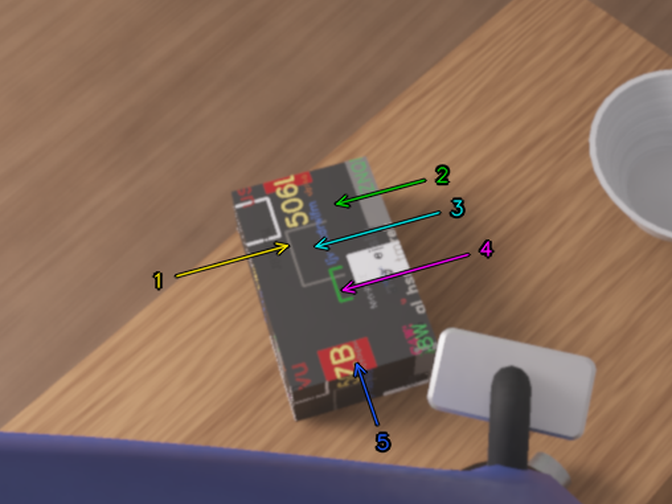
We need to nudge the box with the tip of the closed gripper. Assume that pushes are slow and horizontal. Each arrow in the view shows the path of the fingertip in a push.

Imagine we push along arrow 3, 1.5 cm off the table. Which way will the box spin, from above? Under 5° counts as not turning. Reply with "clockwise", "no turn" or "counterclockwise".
counterclockwise
